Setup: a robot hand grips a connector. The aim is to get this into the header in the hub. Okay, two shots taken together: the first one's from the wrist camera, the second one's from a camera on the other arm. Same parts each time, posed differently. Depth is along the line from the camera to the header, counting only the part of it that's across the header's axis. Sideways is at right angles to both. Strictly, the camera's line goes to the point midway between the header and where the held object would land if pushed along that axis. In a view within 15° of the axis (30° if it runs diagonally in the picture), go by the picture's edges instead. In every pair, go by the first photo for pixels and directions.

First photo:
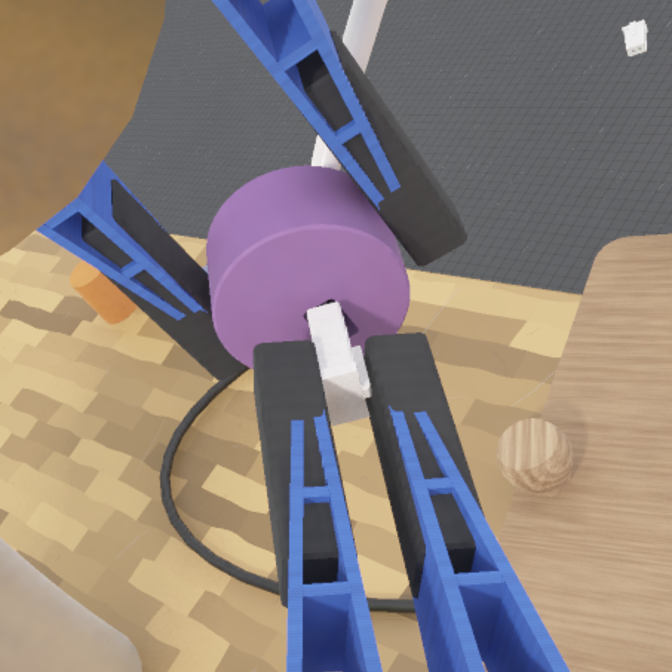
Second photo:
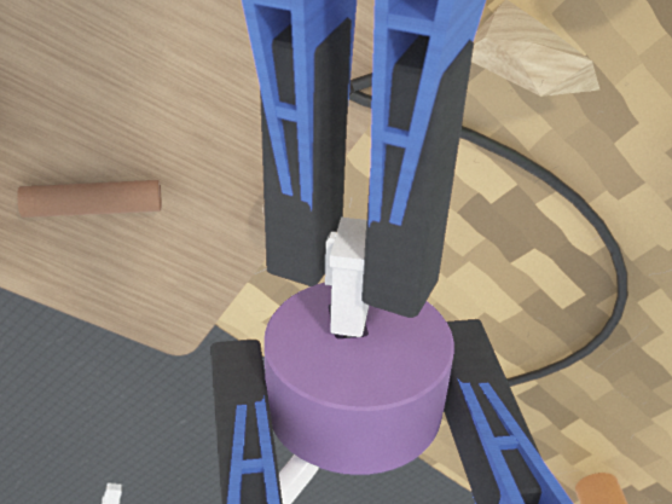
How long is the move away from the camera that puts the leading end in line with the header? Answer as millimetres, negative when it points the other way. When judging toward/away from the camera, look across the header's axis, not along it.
1
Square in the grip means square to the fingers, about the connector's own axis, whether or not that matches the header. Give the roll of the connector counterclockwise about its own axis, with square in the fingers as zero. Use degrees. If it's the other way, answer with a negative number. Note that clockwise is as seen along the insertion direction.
15
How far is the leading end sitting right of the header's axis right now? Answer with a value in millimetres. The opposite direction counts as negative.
-1
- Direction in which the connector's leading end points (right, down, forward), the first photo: [-0.06, -0.68, 0.73]

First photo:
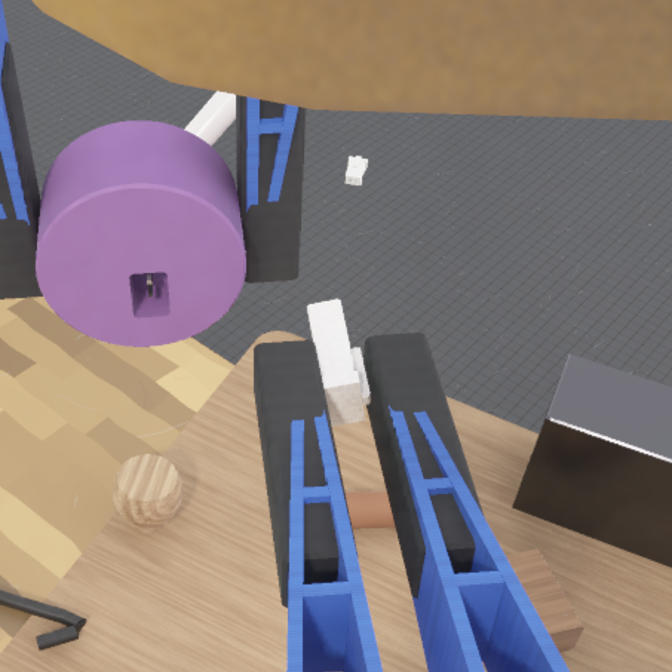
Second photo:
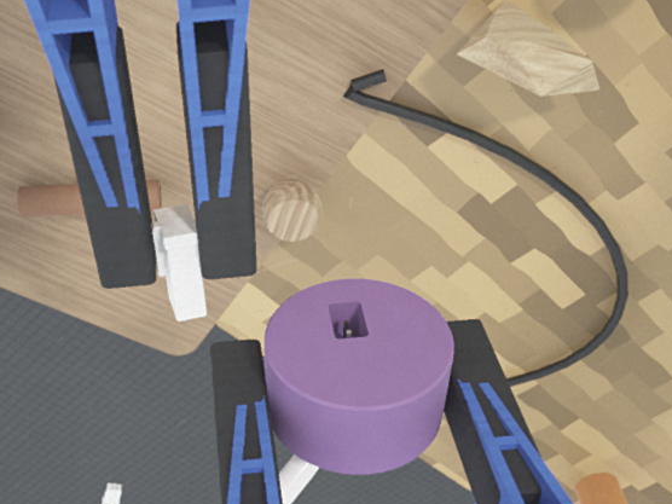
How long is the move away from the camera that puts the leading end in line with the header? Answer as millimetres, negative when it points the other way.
-8
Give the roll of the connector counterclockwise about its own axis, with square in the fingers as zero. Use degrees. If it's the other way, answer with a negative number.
10
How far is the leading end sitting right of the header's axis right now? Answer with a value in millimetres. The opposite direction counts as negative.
25
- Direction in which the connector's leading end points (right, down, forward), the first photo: [-0.08, -0.79, 0.61]

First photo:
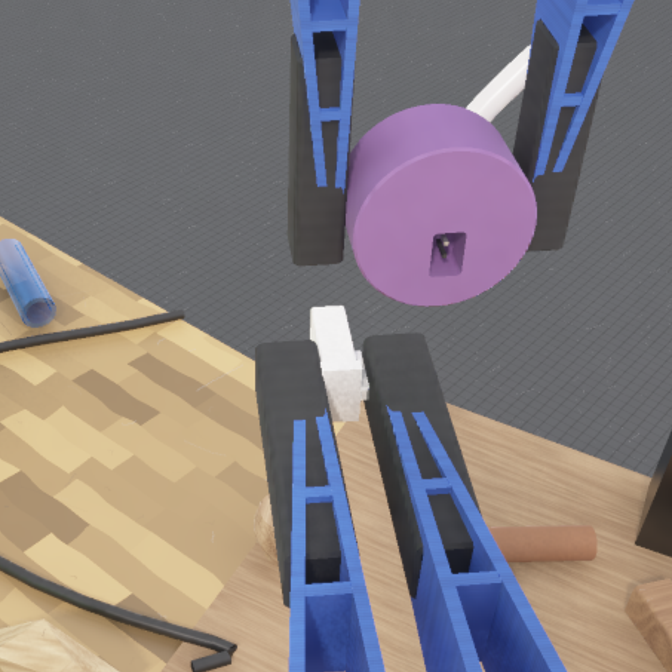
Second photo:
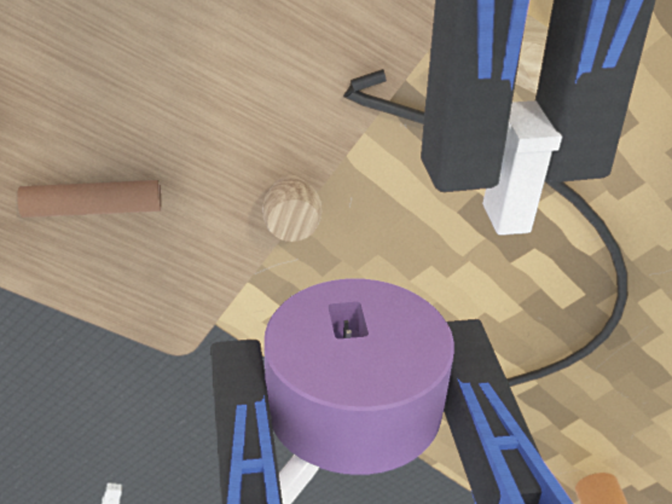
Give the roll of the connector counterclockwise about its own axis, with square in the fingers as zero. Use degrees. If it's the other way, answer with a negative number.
0
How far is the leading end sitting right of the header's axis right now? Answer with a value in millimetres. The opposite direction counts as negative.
-21
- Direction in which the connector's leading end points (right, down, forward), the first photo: [-0.04, -0.63, 0.77]
